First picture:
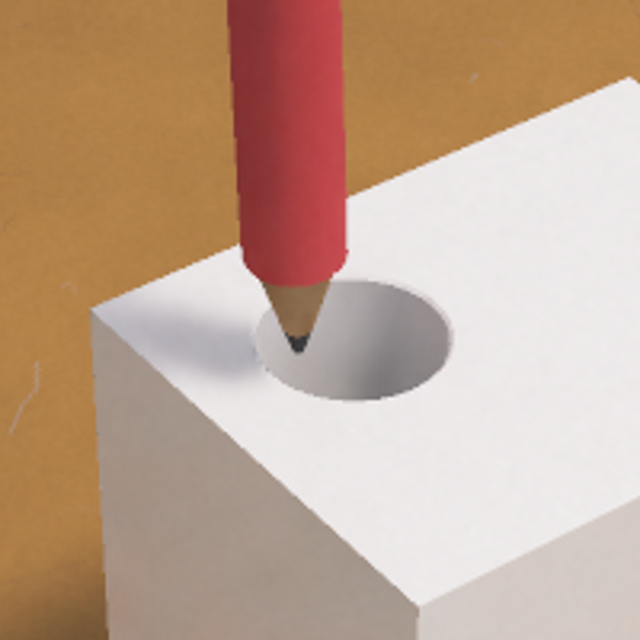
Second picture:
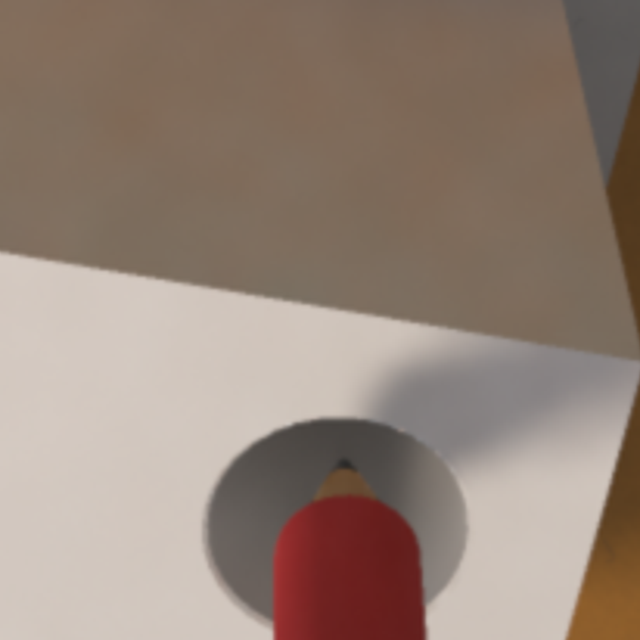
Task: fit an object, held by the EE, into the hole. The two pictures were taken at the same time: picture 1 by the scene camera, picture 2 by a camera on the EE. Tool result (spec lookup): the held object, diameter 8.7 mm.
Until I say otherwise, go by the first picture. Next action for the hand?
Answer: Tilt the object's back end 3° to the far side, pivoting on its leading end. Move the object 4.5 mm right and 4.6 mm to the far side. Then slide it straight in.
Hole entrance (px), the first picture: x=352, y=336
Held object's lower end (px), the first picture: x=298, y=350
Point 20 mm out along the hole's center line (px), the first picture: x=354, y=139
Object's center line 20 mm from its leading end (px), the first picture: x=290, y=160
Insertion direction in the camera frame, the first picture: [-0.03, 0.70, 0.71]
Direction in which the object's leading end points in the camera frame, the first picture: [0.00, 0.66, 0.75]
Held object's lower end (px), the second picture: x=343, y=464
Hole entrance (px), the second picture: x=337, y=531
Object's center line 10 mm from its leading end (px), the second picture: x=347, y=553
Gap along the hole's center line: 2.0 mm
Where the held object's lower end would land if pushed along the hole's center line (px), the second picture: x=342, y=445
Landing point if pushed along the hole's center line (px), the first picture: x=298, y=369
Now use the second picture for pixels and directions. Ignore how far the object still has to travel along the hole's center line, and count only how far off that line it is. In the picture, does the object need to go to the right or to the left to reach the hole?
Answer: It needs to go to the left.
